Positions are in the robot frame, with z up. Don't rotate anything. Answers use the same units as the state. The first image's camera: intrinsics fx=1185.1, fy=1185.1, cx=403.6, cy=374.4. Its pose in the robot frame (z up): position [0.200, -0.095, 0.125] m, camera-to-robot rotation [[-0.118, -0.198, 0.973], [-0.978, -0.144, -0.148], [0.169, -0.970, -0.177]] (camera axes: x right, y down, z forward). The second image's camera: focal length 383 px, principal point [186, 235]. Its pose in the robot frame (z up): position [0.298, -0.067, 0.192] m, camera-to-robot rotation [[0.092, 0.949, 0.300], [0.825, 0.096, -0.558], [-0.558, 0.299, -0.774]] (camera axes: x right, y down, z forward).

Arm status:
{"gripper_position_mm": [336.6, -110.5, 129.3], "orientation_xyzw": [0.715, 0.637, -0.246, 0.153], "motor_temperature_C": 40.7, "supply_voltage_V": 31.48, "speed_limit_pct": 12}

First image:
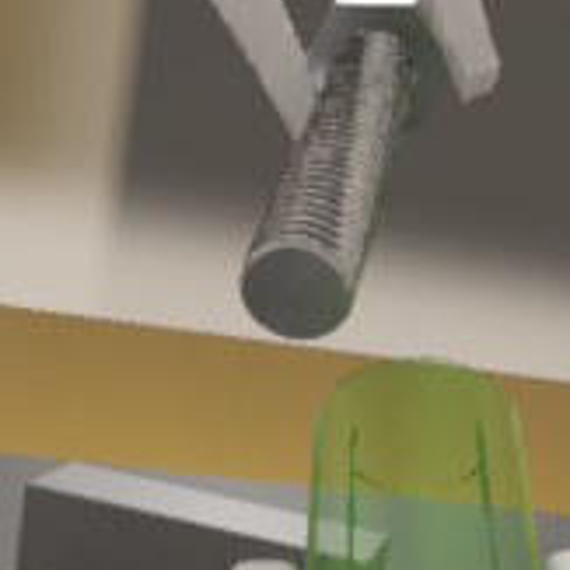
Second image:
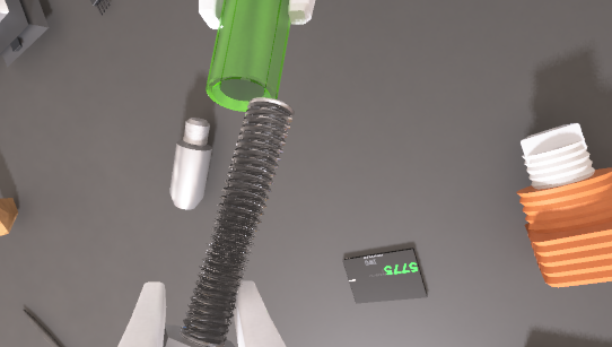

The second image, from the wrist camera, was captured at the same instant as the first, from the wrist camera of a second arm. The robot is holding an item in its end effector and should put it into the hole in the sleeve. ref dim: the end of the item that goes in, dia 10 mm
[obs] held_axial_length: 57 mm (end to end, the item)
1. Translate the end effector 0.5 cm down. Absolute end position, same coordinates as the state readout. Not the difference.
[336.6, -110.5, 124.3]

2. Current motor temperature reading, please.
40.7 C

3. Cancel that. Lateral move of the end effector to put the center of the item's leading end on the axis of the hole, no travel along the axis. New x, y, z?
[339.9, -122.1, 123.4]
